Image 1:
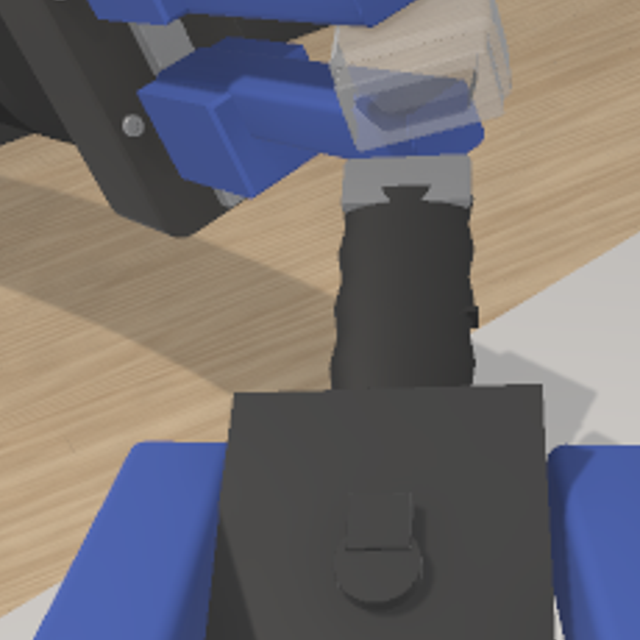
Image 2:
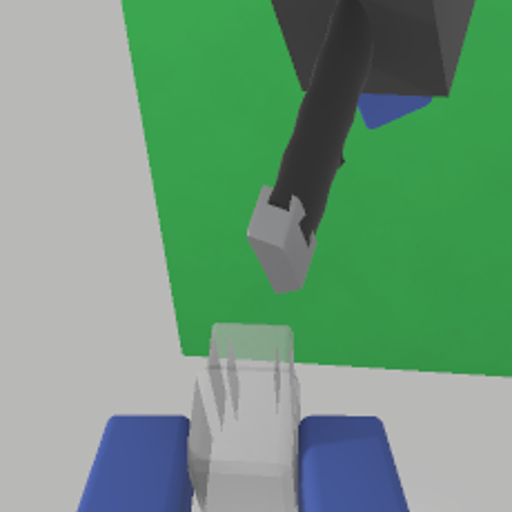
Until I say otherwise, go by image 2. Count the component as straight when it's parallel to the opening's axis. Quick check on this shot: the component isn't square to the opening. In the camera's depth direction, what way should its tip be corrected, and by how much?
Toward the camera, 5°
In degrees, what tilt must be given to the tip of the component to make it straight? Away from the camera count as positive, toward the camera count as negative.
-5°
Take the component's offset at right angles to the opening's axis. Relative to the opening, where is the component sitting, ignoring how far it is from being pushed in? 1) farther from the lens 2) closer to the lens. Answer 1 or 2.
2
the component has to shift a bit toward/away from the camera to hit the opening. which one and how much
away, 2 mm
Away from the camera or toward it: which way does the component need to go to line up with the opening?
away
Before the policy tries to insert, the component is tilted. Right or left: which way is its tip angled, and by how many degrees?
Left, 12 degrees
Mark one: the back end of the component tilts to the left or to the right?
right
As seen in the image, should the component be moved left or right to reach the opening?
Left
